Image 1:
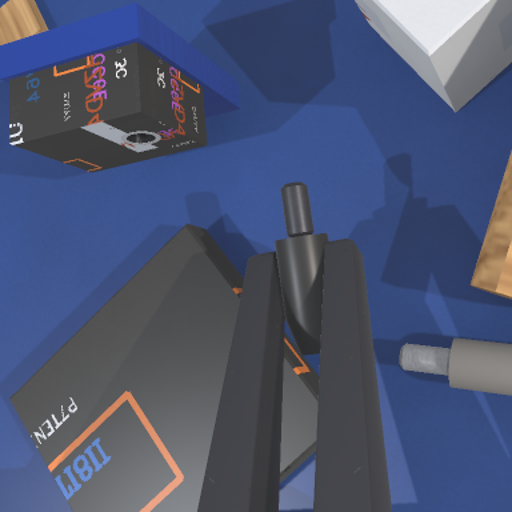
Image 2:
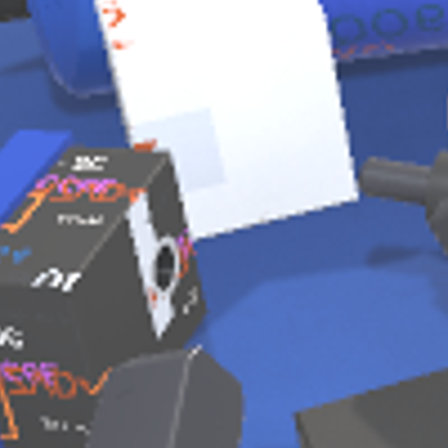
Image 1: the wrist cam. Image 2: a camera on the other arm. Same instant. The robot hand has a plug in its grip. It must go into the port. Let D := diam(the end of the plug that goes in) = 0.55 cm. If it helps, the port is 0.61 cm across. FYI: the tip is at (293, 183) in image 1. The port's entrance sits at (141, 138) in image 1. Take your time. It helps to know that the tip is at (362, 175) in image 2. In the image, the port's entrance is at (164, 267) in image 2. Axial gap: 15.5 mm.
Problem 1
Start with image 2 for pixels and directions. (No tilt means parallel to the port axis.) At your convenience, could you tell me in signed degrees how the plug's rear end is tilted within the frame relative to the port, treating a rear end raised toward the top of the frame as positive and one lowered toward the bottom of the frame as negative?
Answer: -7°
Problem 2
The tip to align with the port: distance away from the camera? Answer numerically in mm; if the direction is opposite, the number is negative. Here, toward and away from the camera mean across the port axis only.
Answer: -28.8
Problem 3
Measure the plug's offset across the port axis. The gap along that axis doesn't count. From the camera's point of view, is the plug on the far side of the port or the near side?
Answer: The far side
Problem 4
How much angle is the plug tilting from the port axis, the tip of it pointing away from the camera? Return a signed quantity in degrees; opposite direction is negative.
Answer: -4
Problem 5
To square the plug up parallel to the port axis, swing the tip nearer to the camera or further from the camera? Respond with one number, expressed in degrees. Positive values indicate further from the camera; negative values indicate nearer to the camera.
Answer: +4
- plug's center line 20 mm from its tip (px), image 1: (307, 282)
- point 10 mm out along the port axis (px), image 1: (143, 182)
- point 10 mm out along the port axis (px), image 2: (236, 271)
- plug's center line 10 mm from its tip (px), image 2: (430, 187)
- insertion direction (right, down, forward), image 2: [-0.98, -0.04, 0.20]
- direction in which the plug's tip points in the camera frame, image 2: [-0.98, -0.16, 0.14]
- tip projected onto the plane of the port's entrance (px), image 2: (260, 170)
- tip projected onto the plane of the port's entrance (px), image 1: (285, 112)
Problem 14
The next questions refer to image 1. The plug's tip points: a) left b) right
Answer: a
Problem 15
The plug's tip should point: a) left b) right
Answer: b
